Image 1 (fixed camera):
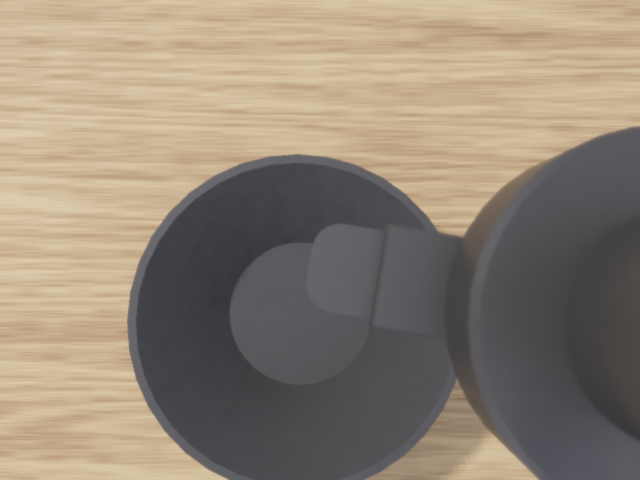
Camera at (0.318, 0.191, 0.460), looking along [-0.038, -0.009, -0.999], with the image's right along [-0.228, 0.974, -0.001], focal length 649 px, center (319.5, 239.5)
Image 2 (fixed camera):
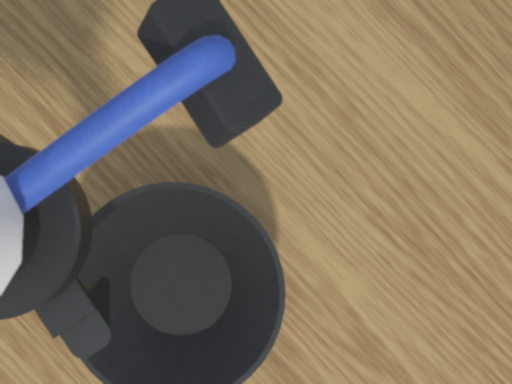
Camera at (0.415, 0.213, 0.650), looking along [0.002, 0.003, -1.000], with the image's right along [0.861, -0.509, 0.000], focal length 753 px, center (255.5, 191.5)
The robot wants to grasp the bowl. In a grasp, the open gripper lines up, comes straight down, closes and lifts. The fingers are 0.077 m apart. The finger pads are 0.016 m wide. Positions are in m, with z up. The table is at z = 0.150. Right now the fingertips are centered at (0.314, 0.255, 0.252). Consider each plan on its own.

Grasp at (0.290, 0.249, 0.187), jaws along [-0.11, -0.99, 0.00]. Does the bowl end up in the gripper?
No

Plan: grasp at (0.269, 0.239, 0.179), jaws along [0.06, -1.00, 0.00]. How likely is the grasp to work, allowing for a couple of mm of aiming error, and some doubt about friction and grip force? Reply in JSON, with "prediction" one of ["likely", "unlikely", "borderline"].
{"prediction": "unlikely"}
